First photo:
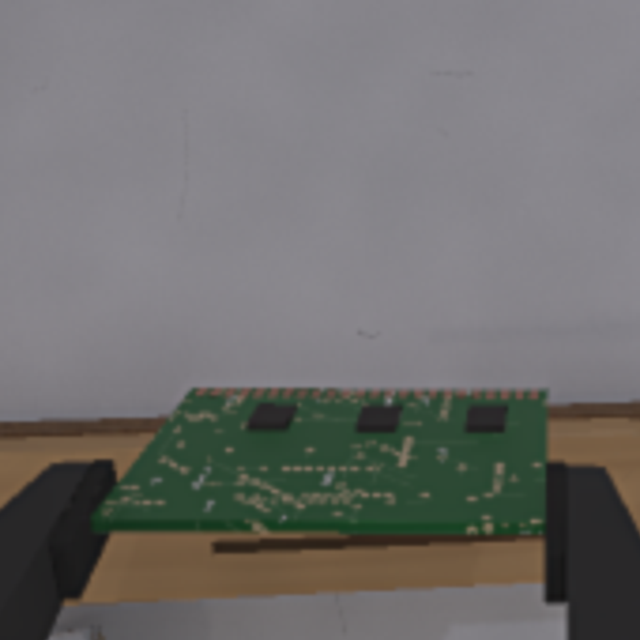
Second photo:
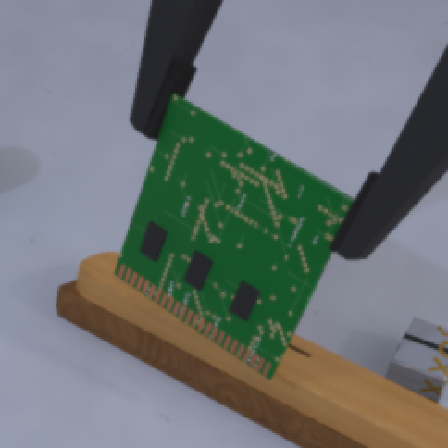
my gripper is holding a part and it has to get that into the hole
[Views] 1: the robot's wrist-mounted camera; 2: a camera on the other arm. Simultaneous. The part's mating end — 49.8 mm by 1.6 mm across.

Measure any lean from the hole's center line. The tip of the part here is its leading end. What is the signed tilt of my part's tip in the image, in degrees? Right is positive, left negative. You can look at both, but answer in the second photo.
-7.5°

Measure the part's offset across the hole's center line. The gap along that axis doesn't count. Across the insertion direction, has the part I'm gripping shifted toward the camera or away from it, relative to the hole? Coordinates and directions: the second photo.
It has shifted toward the camera.

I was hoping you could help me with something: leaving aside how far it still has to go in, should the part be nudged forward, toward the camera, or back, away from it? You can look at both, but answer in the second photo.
back

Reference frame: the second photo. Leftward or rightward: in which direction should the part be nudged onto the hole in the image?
Rightward

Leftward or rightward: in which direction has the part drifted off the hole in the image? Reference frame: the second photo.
Leftward

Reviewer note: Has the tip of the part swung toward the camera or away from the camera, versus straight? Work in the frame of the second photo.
The tip has swung 1.7° away from the camera.

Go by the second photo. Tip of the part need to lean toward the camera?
Yes

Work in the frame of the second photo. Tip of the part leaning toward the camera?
No
